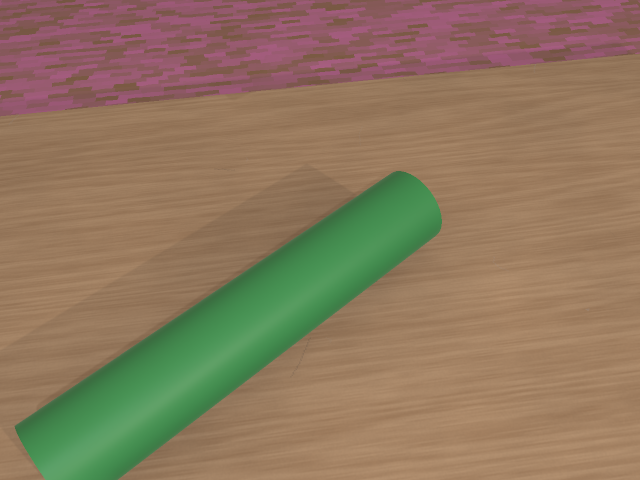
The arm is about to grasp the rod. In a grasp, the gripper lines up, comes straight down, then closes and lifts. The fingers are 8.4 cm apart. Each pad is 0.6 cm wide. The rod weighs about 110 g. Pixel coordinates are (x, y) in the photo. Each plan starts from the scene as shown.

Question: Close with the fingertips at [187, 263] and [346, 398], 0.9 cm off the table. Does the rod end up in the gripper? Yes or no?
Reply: Yes

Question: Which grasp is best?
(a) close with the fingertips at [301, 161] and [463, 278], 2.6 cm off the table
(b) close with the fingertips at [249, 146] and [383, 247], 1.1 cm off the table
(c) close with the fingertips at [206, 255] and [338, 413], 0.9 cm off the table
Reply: (c)

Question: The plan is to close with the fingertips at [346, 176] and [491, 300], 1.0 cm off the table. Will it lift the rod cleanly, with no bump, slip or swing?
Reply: Yes.

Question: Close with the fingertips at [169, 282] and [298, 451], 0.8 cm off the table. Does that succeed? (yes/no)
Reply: yes

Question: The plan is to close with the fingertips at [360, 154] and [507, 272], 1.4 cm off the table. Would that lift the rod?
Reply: No.
